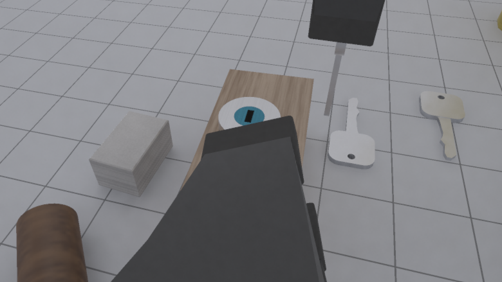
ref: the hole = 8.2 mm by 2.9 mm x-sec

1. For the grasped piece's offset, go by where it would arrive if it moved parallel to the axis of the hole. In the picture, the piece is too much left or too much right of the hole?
Too much right
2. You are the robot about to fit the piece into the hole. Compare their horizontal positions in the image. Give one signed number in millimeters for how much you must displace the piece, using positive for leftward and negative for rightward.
+32.2 mm
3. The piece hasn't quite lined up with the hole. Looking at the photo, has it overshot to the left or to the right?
It has overshot to the right.
